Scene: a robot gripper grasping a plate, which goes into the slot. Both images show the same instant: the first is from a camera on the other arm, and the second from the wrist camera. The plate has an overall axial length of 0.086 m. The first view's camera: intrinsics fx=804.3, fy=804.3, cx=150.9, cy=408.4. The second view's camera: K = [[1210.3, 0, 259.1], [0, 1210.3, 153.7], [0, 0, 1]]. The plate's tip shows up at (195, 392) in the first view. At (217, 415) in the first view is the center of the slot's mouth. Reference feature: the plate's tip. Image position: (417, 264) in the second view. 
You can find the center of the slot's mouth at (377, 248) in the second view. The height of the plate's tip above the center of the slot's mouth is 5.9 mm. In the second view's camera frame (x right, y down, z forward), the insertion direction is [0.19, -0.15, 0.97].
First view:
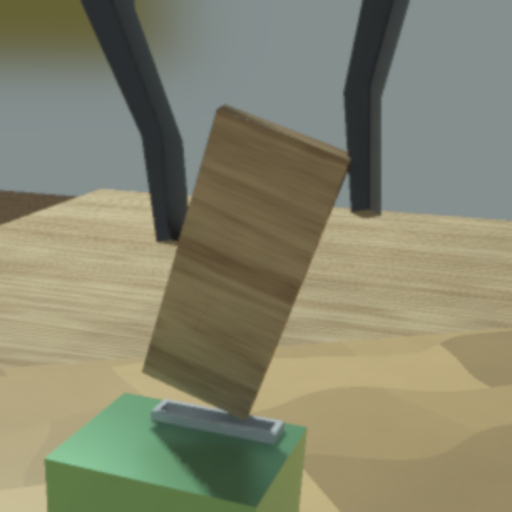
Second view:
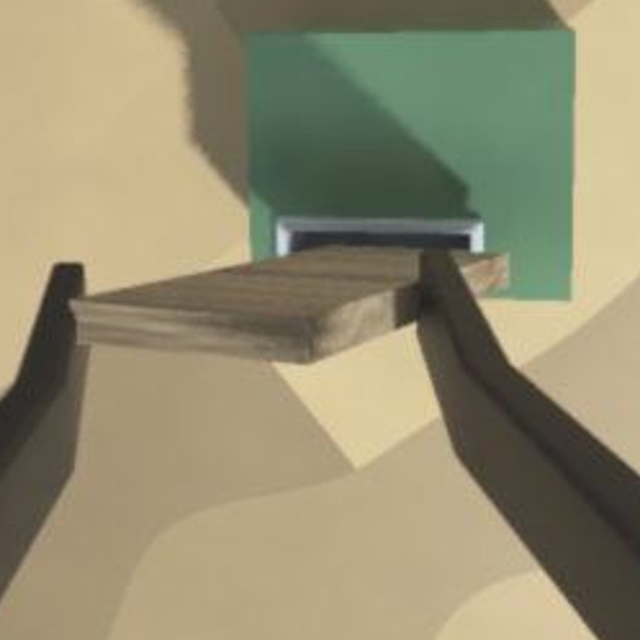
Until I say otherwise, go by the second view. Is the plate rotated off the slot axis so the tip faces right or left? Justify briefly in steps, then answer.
Tip at (417, 264)
50 mm back along its center line: (303, 296)
If it were straight, that would be at (397, 340)
The difference has a component of 96.7 px left
At about 6.38 px/mm, that's 96.7 / 6.38 = 15.2 mm
Its back end leans asin(15.2 / 50) = 18° that way, so its tip points right
Answer: right
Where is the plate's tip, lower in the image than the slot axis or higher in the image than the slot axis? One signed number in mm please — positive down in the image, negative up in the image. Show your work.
Tip at (417, 264), slot at (377, 248)
Gap along the axis ≈ 5.9 mm
Pushed straight in, it lands at (418, 257)
Its miss has a component of 7.9 px down in the image
Scale that way ≈ 4.88 px/mm
Offset = 7.9 / 4.88 = 1.6 mm
Answer: 1.6
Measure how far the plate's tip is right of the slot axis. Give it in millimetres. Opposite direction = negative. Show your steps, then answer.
Tip at (417, 264), slot at (377, 248)
Gap along the axis ≈ 5.9 mm
Pushed straight in, it lands at (418, 257)
Its miss has a component of 41.2 px right
Scale that way ≈ 5.02 px/mm
Offset = 41.2 / 5.02 = 8.2 mm
Answer: 8.2
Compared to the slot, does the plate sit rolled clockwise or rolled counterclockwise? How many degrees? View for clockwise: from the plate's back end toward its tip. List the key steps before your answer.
Across its tip, its midline runs from (417, 249) to (417, 280)
Matched to the slot, that would run from (417, 249) to (416, 280)
So it's rolled about 2° counterclockwise
Answer: counterclockwise, 2°
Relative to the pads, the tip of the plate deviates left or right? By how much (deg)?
right, 31°
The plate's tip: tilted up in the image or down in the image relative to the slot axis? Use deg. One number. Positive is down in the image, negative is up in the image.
6
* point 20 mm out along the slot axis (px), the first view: (219, 356)
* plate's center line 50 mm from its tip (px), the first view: (242, 255)
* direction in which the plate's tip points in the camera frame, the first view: [-0.23, 0.76, 0.60]
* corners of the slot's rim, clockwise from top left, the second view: (286, 230), (472, 233), (472, 266), (286, 262)
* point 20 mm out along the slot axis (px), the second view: (368, 272)
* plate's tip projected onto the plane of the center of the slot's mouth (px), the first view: (195, 408)
